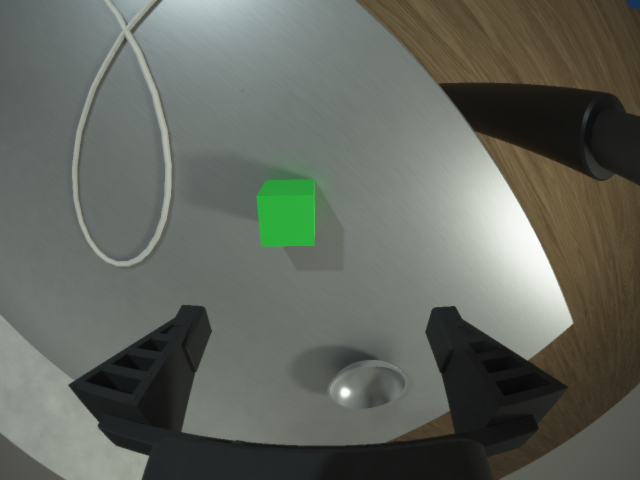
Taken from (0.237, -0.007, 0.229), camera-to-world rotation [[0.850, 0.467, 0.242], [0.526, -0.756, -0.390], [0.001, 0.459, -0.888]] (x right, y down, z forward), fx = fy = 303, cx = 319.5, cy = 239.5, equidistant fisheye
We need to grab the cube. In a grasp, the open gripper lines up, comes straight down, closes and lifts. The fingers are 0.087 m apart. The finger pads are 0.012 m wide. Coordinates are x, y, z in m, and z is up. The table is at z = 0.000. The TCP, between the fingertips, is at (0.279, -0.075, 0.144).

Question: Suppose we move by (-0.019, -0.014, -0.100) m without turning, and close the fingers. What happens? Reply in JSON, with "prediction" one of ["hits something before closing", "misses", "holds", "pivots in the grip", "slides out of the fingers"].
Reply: {"prediction": "misses"}

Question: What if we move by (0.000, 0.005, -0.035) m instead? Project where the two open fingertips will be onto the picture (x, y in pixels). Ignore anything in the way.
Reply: (234, 264) and (414, 264)

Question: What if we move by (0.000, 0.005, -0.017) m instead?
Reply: (224, 286) and (424, 286)

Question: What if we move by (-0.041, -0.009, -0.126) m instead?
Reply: (209, 188) and (324, 187)

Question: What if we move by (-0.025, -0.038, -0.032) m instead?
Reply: (164, 301) and (323, 307)

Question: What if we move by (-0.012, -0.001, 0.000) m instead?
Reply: (182, 308) and (405, 312)

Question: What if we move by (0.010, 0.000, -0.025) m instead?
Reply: (243, 293) and (427, 292)

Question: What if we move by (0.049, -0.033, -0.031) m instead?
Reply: (285, 353) and (431, 349)

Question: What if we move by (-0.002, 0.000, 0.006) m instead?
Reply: (201, 327) and (429, 328)
